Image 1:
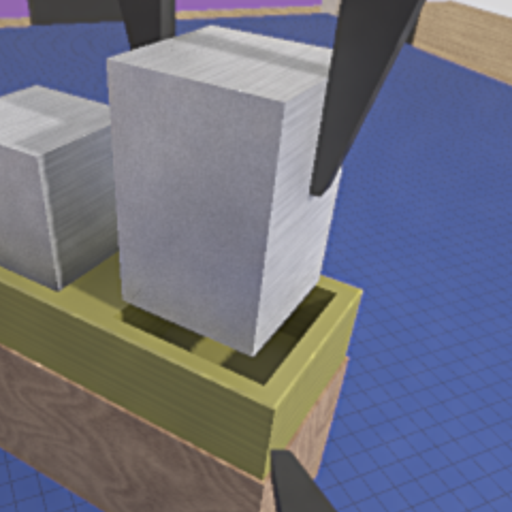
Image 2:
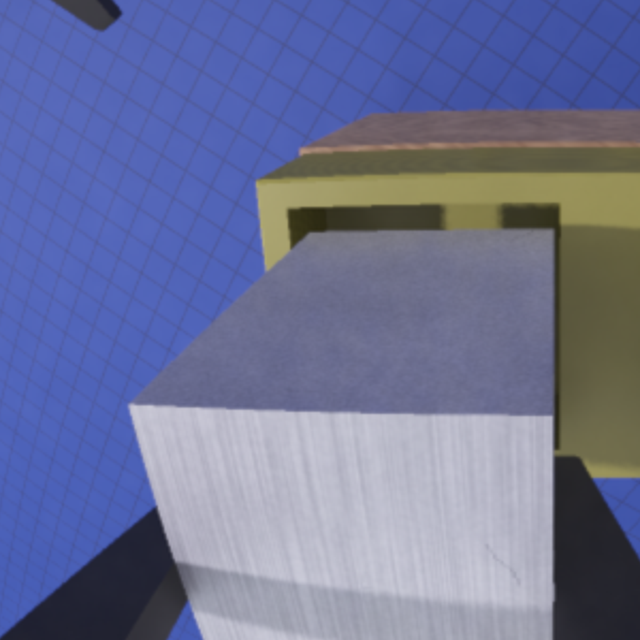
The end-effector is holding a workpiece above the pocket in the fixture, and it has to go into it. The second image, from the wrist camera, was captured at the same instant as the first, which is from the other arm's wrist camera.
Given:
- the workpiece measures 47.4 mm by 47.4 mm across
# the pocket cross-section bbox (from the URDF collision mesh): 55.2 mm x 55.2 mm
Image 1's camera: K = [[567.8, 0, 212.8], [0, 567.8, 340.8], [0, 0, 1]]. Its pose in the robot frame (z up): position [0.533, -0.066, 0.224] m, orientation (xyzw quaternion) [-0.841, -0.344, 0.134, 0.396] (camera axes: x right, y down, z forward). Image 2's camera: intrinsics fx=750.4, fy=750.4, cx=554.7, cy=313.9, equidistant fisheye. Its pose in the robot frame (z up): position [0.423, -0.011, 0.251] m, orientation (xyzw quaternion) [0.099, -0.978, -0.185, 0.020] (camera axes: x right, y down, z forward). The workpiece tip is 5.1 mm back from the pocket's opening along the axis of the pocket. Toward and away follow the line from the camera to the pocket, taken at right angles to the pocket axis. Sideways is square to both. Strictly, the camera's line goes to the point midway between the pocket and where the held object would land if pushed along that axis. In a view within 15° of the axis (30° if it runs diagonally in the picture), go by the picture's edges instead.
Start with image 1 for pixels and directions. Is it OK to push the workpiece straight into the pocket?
Yes. It's lined up and straight, so push it straight in.
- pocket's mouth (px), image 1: [229, 304]
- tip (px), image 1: [224, 289]
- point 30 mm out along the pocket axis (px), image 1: [236, 225]
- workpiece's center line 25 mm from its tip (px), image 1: [229, 222]
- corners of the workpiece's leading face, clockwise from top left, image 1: [122, 299], [202, 238], [318, 280], [252, 356]
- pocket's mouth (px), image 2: [426, 334]
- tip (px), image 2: [435, 344]
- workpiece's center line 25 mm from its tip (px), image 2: [414, 403]
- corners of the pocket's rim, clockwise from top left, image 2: [286, 207], [560, 202], [559, 449], [317, 445]
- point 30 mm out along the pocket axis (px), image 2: [400, 403]
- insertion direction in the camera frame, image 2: [0.00, -0.37, 0.93]
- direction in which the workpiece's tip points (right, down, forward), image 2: [0.00, -0.37, 0.93]
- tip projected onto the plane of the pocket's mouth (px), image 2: [439, 334]
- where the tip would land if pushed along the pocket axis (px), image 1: [223, 302]
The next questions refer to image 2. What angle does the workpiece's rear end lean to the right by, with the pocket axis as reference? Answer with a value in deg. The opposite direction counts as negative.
0
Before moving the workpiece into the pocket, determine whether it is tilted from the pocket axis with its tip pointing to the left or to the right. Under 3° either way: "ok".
ok
